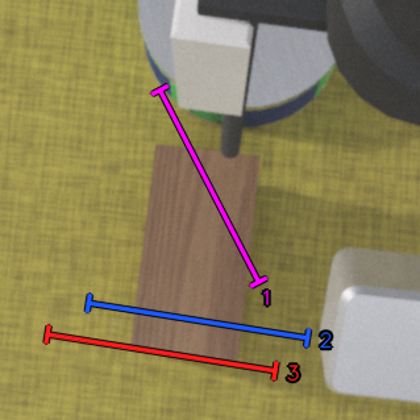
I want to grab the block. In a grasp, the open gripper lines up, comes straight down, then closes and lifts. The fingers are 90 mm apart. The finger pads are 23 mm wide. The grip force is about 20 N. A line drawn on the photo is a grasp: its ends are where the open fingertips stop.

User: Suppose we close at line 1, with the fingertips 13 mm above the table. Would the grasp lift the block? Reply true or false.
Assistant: false
